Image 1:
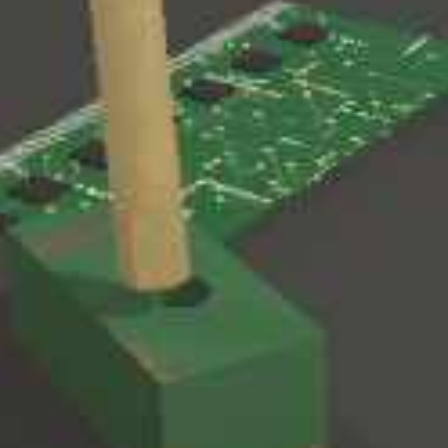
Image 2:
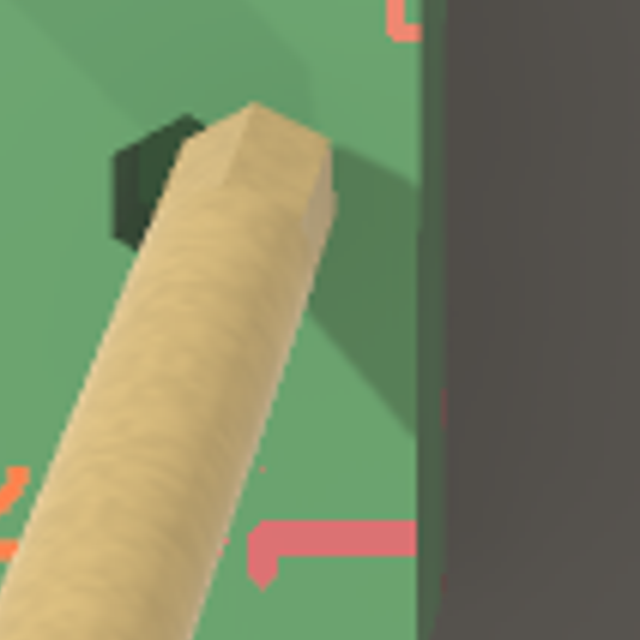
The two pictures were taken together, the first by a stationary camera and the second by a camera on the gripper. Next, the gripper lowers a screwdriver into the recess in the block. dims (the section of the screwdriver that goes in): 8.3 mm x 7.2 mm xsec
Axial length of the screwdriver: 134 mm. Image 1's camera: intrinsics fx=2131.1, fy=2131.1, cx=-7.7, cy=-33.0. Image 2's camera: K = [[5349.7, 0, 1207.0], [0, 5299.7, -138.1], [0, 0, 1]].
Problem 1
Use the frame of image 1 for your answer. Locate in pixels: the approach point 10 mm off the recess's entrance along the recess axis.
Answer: (177, 217)

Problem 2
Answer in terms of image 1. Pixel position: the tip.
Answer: (155, 283)

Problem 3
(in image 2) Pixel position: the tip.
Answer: (262, 173)

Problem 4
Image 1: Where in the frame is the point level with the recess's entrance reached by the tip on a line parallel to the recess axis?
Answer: (156, 306)

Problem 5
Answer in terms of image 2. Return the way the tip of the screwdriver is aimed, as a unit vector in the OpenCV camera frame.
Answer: [0.00, -0.38, 0.92]

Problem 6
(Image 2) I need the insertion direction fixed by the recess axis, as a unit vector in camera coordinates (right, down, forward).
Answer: [-0.06, -0.13, 0.99]

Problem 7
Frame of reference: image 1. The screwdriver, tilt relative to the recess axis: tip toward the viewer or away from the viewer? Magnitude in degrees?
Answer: Toward, 15°

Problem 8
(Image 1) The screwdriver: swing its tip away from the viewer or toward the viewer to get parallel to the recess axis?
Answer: Away

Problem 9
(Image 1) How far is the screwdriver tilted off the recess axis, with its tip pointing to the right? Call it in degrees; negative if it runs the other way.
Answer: +5

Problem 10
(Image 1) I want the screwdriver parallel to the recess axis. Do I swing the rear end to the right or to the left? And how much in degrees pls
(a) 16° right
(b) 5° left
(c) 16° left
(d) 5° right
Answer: d

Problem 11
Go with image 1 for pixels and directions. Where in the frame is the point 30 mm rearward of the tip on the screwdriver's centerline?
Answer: (129, 34)

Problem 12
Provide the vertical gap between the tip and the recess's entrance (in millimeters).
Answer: 3 mm

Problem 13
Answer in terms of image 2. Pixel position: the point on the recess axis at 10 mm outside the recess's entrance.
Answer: (159, 235)

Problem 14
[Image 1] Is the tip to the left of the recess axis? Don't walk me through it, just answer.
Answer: Yes

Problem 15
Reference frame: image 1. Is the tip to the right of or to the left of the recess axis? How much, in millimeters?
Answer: Left, 3 mm

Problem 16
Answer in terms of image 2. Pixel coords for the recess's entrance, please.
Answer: (186, 197)

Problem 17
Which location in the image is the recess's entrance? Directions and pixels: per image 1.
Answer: (179, 291)

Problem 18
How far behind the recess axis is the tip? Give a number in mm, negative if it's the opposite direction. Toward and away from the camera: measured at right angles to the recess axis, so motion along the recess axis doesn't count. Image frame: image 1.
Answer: -4

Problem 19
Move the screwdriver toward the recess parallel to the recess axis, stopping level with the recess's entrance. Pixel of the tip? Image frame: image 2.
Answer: (269, 162)

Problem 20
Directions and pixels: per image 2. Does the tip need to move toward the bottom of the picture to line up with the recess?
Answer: Yes

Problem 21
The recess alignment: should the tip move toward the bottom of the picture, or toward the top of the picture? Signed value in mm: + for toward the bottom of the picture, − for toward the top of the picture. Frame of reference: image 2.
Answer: +2
